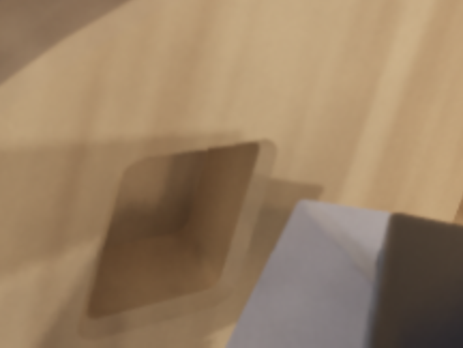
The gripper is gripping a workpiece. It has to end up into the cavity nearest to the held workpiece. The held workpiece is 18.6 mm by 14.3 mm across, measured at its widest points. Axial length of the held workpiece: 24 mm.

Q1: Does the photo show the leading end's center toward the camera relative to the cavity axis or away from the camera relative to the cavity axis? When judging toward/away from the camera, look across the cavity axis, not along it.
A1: Away

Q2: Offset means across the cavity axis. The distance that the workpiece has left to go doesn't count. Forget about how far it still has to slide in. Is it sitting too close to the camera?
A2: No

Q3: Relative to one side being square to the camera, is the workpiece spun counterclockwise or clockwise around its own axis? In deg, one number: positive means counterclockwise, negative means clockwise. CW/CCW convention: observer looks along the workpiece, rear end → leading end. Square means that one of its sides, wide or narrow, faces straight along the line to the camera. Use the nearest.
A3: 31

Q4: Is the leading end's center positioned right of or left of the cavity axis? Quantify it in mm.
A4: Right, 8.5 mm

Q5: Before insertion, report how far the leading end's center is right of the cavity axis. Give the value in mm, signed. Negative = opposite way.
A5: 8.5

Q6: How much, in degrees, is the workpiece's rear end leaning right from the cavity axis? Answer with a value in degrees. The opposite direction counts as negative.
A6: 3

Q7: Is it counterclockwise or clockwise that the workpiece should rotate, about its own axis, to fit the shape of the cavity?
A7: Counterclockwise

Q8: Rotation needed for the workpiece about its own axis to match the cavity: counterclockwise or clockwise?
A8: Counterclockwise

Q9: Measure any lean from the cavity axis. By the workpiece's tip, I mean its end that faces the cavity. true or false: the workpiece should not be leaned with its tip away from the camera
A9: true

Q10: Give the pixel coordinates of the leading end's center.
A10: [307, 281]

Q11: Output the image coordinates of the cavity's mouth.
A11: [180, 238]

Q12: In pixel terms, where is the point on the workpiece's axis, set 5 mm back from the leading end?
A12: [332, 313]

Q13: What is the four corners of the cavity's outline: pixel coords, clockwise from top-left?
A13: [130, 171], [269, 148], [223, 296], [88, 332]

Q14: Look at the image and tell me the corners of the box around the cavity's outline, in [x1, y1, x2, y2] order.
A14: [88, 148, 269, 332]

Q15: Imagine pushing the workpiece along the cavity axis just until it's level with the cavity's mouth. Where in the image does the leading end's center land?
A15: [273, 231]
